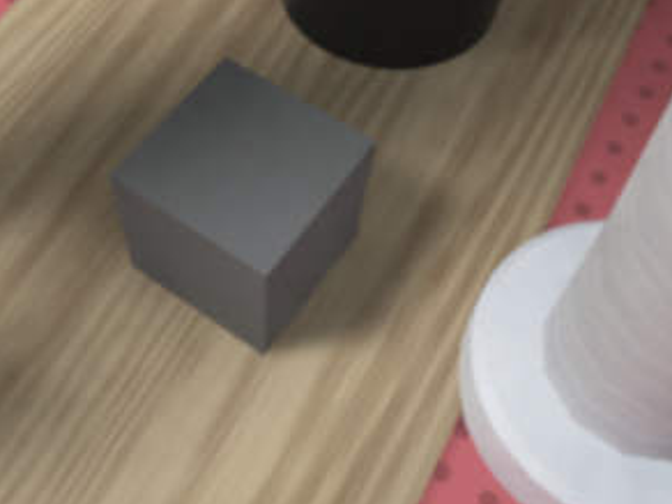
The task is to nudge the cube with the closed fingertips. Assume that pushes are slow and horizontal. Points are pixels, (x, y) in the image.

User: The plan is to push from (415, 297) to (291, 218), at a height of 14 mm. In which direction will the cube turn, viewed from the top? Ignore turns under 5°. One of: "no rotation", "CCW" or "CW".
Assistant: CCW
